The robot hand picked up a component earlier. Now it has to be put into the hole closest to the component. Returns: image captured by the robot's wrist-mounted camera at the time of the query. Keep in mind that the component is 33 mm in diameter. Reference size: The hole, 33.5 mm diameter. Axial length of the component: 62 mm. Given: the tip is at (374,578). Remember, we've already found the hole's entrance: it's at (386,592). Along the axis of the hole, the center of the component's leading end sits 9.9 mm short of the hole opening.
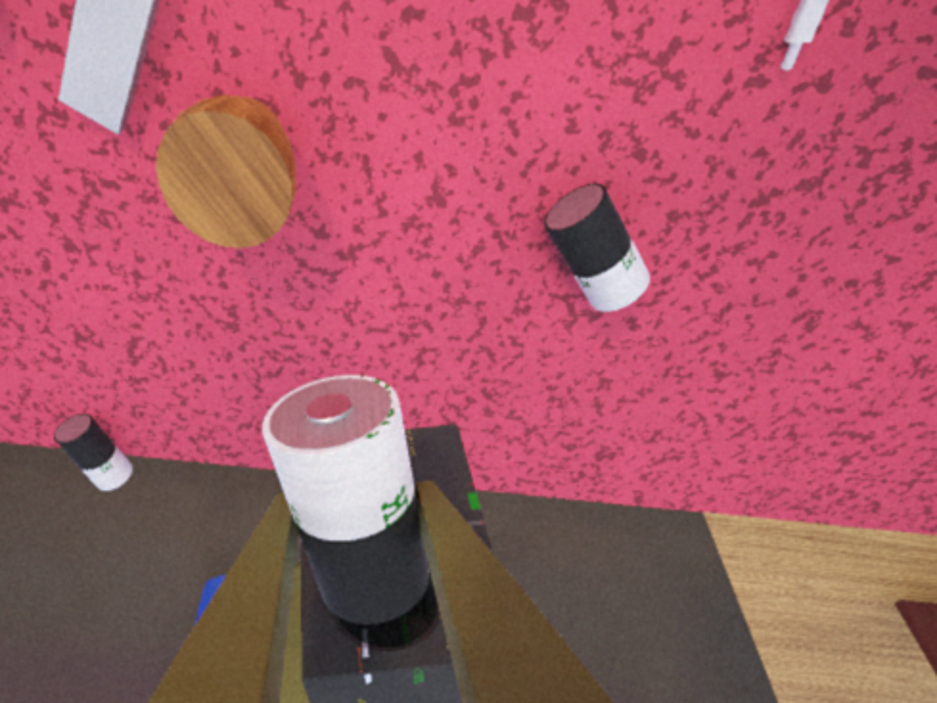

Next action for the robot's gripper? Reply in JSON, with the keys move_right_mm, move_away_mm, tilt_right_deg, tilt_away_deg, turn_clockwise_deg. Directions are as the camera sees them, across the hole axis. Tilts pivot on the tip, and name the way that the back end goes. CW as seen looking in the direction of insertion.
{"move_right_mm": 3.4, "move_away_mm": 0.1, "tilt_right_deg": 8, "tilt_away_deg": -12, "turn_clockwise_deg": 0}
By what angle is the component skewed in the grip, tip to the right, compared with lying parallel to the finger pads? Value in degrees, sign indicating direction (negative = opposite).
+7.2
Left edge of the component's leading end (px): (320,585)
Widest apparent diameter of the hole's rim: 106 px
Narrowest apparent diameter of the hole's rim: 97 px
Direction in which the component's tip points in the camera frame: [0.19, 0.78, 0.59]
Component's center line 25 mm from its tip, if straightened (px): (371,532)
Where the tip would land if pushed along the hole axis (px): (375,593)
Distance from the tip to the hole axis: 3 mm
